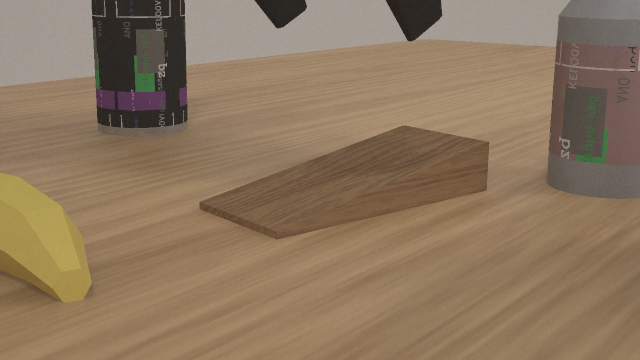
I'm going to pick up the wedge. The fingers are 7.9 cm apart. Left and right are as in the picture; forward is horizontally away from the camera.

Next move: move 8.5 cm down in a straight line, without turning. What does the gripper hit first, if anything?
The table
